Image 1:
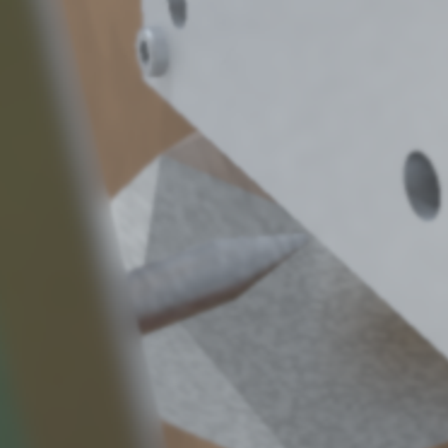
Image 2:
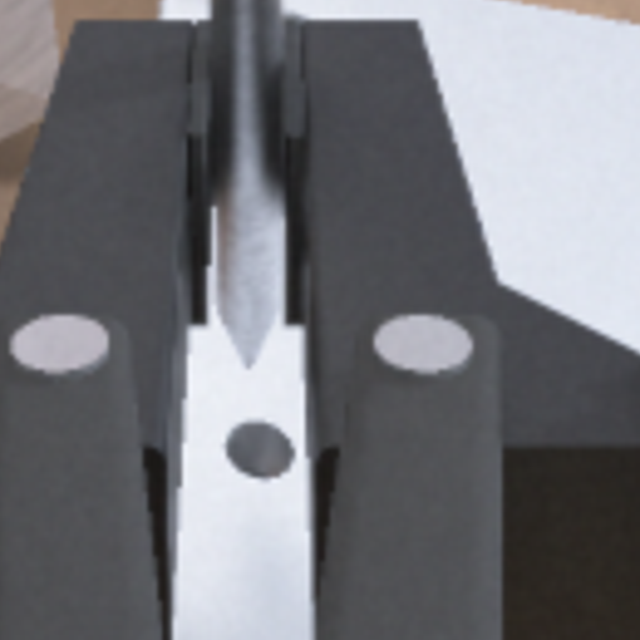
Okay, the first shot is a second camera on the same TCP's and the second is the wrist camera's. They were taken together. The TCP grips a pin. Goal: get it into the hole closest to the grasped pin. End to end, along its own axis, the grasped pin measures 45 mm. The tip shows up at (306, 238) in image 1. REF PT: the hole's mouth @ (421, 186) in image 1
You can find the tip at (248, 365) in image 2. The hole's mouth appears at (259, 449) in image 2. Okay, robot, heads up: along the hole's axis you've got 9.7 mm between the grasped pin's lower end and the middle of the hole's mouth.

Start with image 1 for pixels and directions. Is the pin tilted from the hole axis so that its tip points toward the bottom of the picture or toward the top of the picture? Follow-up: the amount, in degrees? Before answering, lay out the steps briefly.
Tip at (306, 238)
10 mm back along its center line: (186, 283)
If it were straight, that would be at (181, 258)
The difference has a component of 26.4 px toward the bottom of the picture
At about 13.94 px/mm, that's 26.4 / 13.94 = 1.9 mm
Its rear end leans asin(1.9 / 10) = 11° that way, so its tip points toward the top of the picture
Answer: Up, 11°
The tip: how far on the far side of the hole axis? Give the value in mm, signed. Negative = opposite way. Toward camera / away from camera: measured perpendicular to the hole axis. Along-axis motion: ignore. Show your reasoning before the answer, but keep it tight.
Image 1: tip at (306, 238), hole at (421, 186)
Image 2: tip at (248, 365), hole at (259, 449)
Let g be the gap along the axis, d the offset away from image 1's camera, and s the offset downward in image 1
s ≈ 2.5 mm
In image 1 it looks 9.0 mm out along the axis: 0.88 g + 0.47 d - 0.01 s = 9.0
In image 2 it looks -2.6 mm across the axis (right is positive): -0.61 d - 0.79 s = -2.6
Solving: g = 9.7 mm, d = 1.0 mm
Answer: +1.0
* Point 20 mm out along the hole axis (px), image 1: (175, 224)
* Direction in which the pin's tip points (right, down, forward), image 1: [0.93, -0.29, 0.24]
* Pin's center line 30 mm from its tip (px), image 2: (246, 79)
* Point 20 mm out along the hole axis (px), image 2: (311, 274)
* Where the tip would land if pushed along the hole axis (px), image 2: (225, 446)
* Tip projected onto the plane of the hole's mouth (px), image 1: (422, 219)
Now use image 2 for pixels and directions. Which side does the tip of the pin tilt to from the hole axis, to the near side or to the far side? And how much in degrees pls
Far side, 5°
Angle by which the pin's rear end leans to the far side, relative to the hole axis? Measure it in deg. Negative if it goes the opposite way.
-5
